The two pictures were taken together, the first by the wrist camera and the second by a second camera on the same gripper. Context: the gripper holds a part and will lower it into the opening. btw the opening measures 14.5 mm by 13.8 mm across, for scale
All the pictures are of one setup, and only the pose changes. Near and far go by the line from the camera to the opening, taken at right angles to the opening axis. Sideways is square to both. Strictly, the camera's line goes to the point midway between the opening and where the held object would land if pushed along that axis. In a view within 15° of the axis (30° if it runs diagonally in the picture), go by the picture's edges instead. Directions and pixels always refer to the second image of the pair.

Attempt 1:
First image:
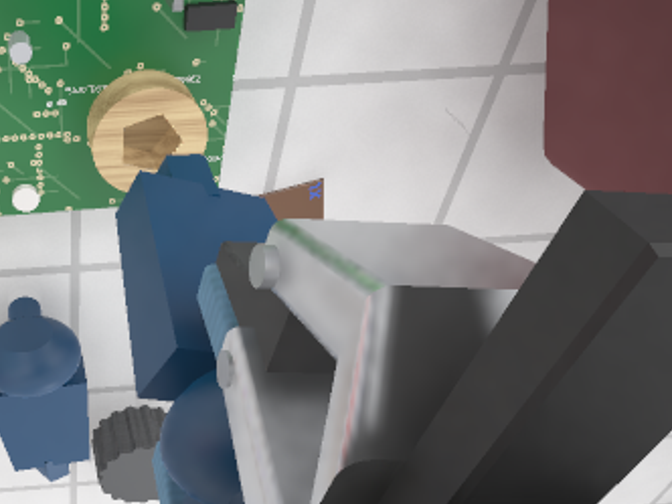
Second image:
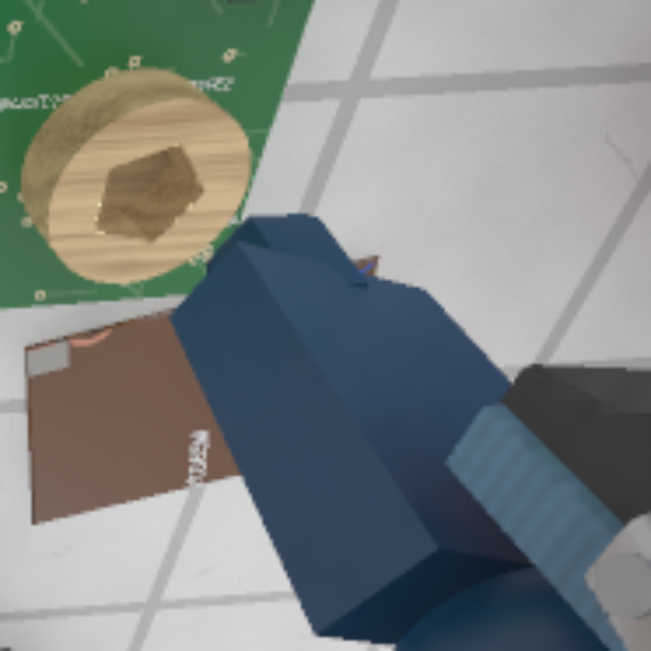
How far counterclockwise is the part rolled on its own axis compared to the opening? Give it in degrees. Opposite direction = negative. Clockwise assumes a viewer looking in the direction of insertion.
-20
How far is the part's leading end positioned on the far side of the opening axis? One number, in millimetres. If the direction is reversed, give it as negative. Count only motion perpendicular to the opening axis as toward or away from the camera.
-4
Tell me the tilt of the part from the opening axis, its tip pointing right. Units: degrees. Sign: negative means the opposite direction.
7

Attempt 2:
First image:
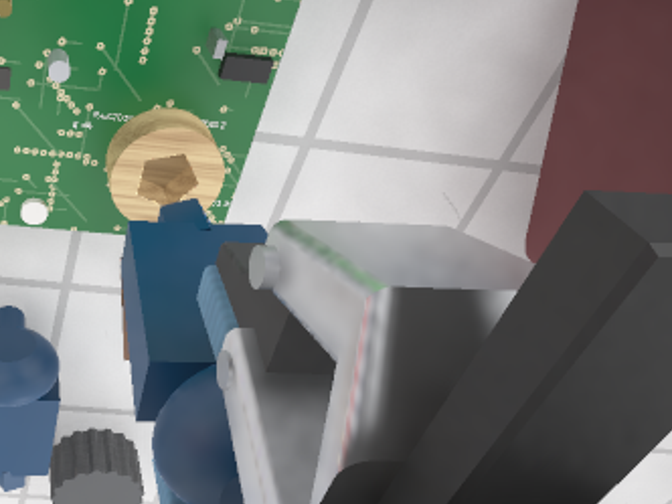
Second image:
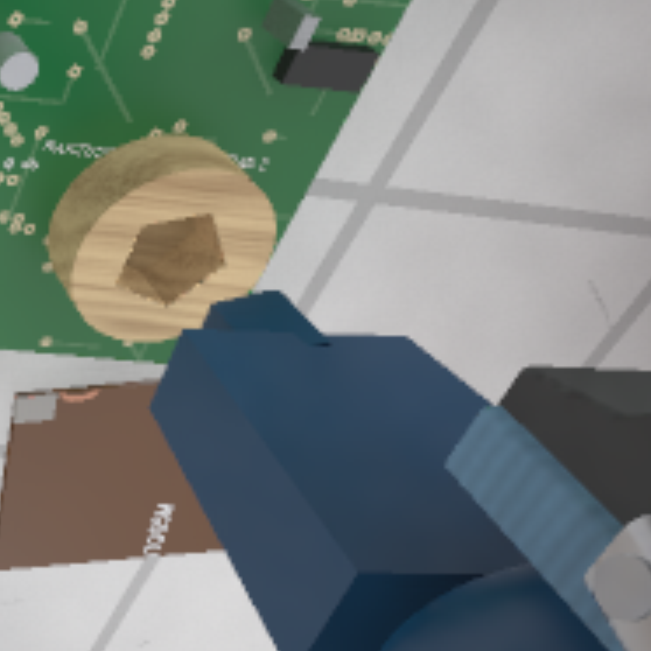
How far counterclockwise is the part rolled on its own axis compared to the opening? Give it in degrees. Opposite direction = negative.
3
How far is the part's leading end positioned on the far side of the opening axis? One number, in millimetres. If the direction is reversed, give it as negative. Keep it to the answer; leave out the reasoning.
-2
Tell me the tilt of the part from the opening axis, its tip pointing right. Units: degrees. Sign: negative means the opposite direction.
-2

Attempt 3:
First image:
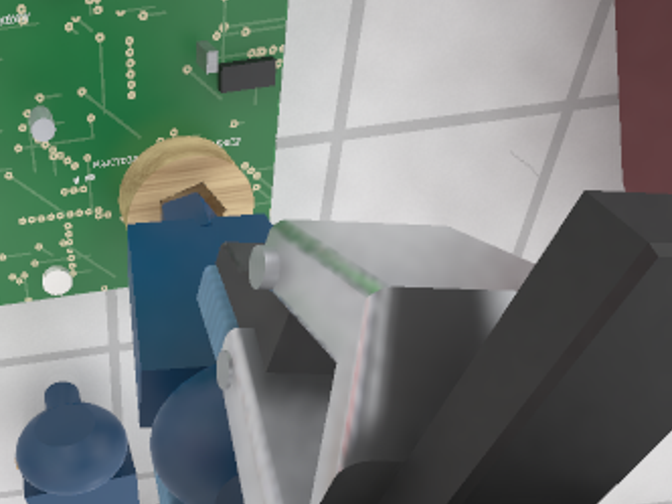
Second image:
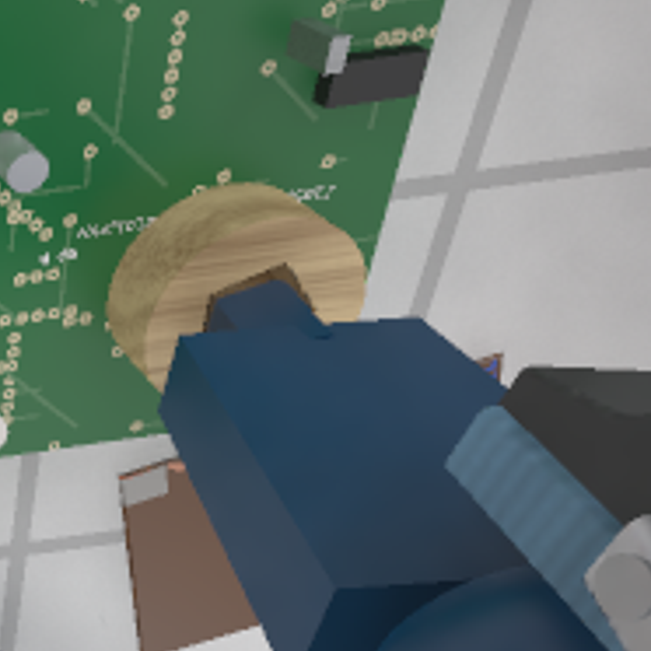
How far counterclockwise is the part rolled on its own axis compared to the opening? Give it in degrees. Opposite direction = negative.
-2
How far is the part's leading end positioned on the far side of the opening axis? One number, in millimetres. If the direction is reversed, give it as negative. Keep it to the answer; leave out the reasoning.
-2
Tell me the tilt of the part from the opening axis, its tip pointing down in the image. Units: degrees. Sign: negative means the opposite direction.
-6

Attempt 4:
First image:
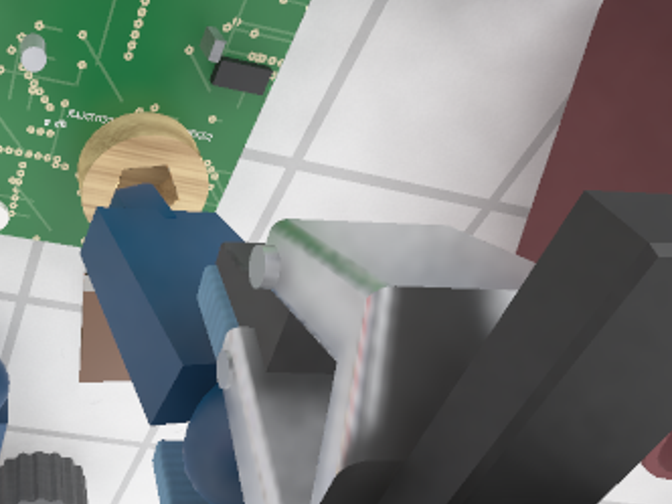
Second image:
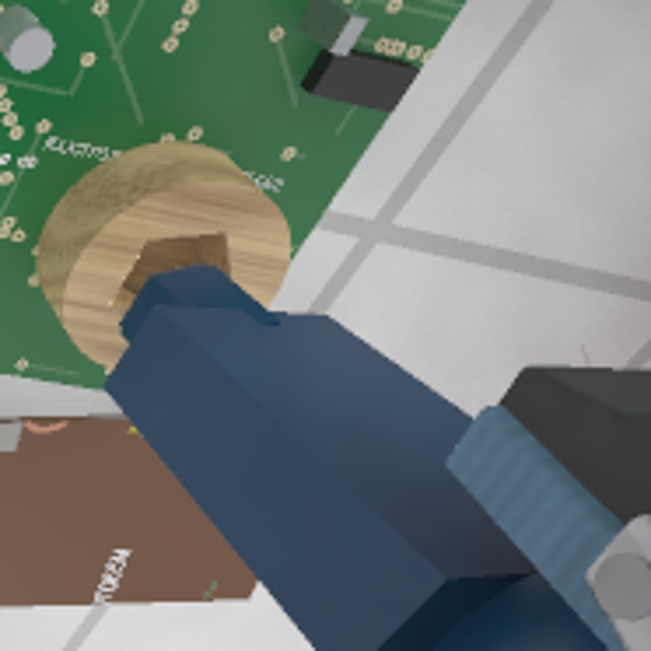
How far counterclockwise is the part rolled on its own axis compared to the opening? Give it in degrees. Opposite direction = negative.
-2
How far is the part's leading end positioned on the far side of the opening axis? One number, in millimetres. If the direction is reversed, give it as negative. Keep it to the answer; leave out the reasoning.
-3
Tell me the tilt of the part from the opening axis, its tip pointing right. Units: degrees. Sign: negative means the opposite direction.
-8
